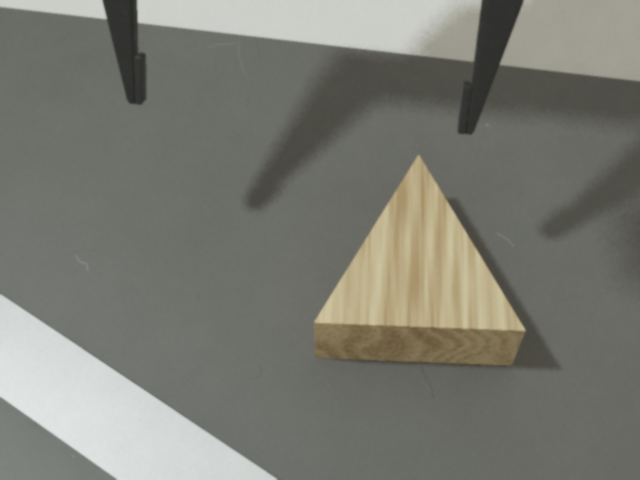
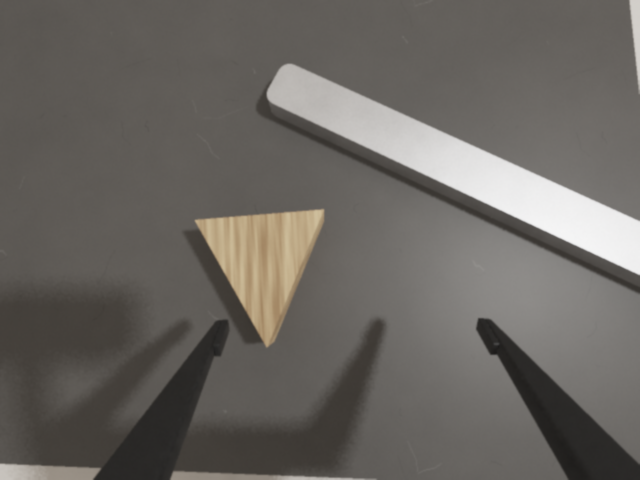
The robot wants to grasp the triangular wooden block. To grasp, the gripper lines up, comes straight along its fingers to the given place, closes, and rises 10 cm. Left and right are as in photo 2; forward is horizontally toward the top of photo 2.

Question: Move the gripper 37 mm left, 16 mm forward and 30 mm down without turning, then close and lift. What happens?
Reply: It slips out of the fingers as they lift.

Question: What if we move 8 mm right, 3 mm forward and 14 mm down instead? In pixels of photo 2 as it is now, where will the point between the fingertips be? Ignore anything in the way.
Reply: (370, 314)
